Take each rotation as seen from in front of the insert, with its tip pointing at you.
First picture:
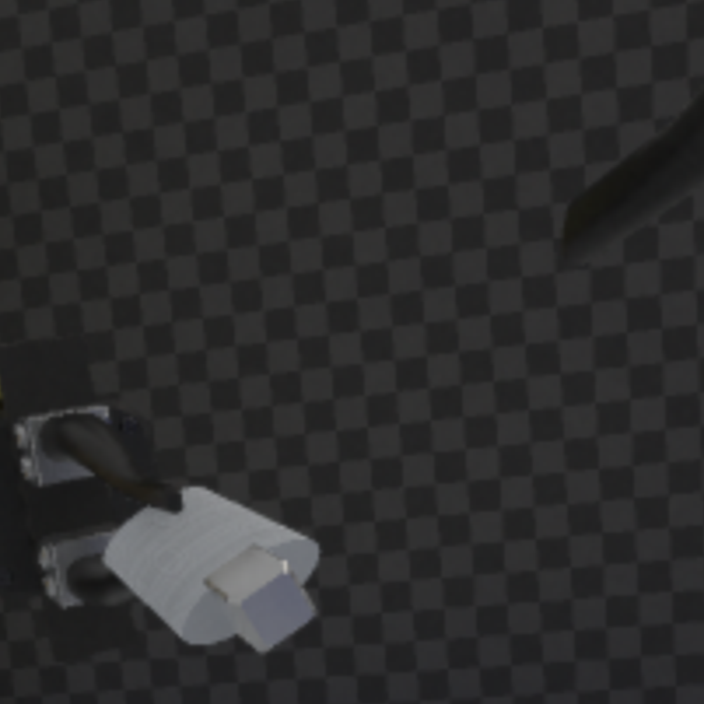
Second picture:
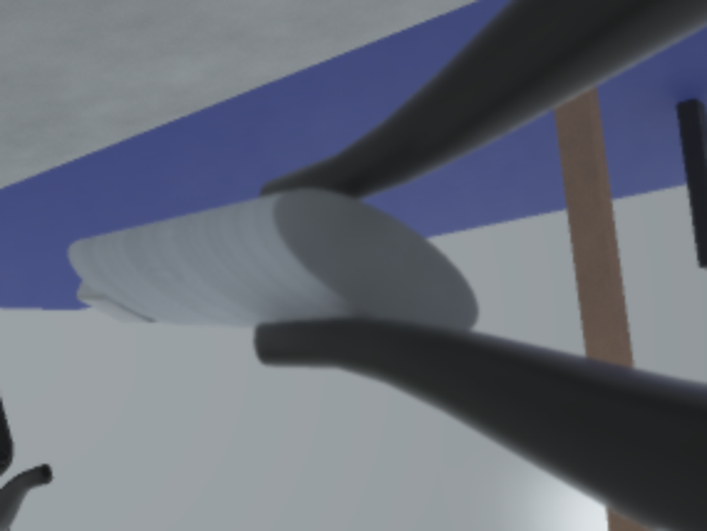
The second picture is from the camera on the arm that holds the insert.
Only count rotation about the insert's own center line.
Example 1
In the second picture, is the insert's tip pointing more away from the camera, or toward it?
away
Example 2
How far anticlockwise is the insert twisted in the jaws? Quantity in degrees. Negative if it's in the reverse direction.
23.7
